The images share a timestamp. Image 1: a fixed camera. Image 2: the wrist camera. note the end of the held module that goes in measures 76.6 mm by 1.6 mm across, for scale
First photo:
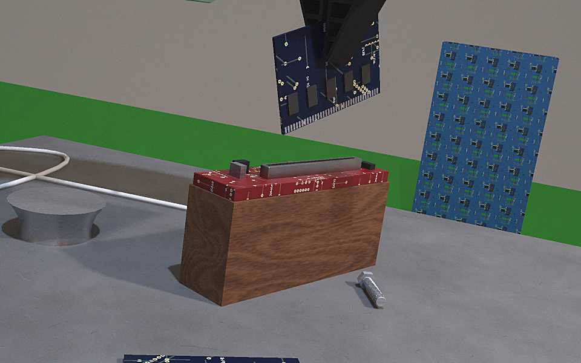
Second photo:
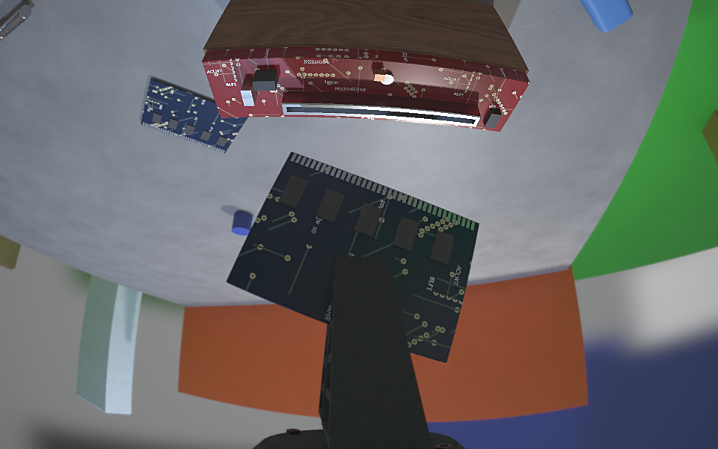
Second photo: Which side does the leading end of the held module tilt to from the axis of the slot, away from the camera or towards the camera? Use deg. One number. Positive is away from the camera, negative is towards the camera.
+2
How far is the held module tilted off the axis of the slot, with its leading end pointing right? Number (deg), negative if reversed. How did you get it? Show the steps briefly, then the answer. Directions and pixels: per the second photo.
Leading end at (386, 187)
20 mm back along its center line: (369, 234)
If it were straight, that would be at (388, 237)
The difference has a component of 18.8 px left
At about 2.9 px/mm, that's 18.8 / 2.9 = 6.5 mm
Its back end leans asin(6.5 / 20) = 19° that way, so its leading end points right
Answer: +19
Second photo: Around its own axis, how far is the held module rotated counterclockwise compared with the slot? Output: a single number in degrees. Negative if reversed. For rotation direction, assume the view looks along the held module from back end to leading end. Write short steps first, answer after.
Across its leading end, its midline runs from (295, 153) to (474, 222)
Matched to the slot, that would run from (295, 157) to (477, 219)
So it's rolled about 4° clockwise
Answer: -4
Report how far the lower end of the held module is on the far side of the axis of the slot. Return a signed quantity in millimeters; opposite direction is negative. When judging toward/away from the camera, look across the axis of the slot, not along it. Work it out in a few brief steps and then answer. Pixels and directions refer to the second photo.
The second photo: leading end at (386, 187), slot at (384, 113)
The first photo: leading end at (333, 112), slot at (314, 161)
Let g be the gap along the axis, d the offset away from the second photo's camera, and s the offset to the right in the second photo
s ≈ -0.7 mm
In the second photo it looks 27.3 mm out along the axis: 0.72 g + 0.69 d = 27.3
In the first photo it looks 28.8 mm out along the axis: 0.98 g - 0.1 d + 0.17 s = 28.8
Solving: g = 30.3 mm, d = 7.9 mm
Answer: +7.9
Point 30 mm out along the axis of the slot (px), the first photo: (322, 110)
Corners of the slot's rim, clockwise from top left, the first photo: (265, 164), (354, 157), (357, 158), (269, 165)
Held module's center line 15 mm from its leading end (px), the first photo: (331, 87)
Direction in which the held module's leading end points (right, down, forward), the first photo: [0.08, 0.88, 0.47]
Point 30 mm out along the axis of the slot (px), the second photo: (387, 175)
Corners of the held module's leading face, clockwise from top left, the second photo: (295, 152), (475, 221), (474, 223), (295, 154)
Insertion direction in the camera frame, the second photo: [0.00, -0.91, 0.42]
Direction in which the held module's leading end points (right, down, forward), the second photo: [0.32, -0.86, 0.40]
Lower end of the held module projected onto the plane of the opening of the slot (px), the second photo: (383, 125)
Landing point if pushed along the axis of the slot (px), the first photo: (325, 164)
